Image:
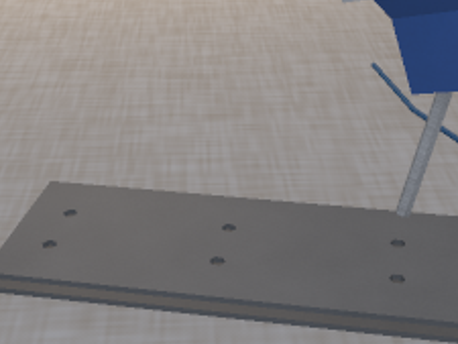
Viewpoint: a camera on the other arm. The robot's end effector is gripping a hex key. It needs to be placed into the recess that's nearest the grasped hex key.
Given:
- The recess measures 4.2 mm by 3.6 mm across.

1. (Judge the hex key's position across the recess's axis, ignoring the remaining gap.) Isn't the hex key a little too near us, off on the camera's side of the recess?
No
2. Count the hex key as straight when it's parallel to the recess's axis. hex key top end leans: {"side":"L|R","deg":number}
{"side":"R","deg":12}
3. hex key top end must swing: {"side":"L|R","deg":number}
{"side":"L","deg":12}
